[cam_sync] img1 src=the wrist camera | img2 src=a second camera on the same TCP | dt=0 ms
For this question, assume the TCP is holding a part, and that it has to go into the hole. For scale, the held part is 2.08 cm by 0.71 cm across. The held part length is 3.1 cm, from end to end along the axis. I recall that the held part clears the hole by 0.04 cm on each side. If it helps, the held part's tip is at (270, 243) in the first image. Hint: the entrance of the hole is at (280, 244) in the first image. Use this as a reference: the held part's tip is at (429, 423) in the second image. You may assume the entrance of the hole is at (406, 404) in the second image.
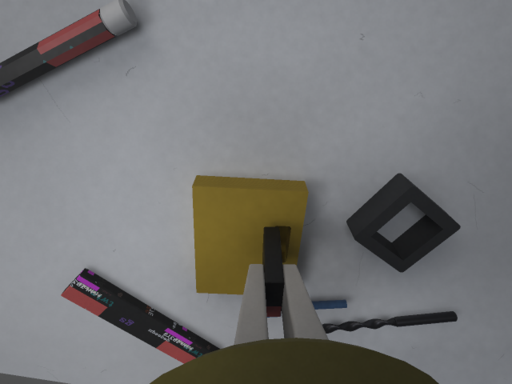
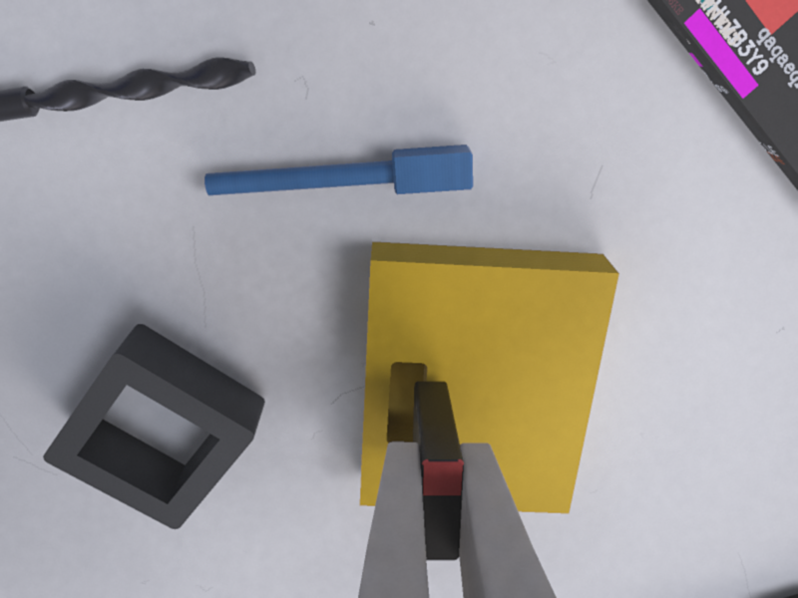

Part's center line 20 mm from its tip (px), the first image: (272, 277)
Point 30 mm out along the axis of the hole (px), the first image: (286, 291)
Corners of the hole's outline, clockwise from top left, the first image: (274, 225), (291, 226), (286, 262), (270, 262)
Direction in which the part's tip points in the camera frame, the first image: [0.01, -0.56, 0.83]
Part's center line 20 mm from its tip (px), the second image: (436, 475)
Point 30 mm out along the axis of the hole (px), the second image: (409, 498)
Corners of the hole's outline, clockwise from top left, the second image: (391, 361), (427, 363), (420, 445), (386, 444)
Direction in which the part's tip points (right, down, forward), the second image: [-0.03, -0.31, 0.95]
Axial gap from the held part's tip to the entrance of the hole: 3.0 mm
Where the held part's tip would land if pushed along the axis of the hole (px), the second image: (428, 415)
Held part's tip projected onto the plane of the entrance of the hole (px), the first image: (270, 239)

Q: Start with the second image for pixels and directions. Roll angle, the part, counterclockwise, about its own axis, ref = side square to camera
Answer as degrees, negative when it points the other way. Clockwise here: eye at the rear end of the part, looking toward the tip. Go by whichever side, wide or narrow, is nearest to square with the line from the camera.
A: -8

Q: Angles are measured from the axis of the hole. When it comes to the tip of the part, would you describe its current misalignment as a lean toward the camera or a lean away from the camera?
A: Away

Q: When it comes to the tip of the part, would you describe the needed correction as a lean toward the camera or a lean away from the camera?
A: Toward

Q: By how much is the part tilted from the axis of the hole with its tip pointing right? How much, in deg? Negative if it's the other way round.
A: -1

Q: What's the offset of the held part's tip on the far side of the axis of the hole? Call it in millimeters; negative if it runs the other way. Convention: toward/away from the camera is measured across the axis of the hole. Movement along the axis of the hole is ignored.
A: 3.3

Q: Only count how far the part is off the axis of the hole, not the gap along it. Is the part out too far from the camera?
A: Yes

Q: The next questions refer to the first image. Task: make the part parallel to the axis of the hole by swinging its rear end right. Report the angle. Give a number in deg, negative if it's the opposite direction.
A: 1
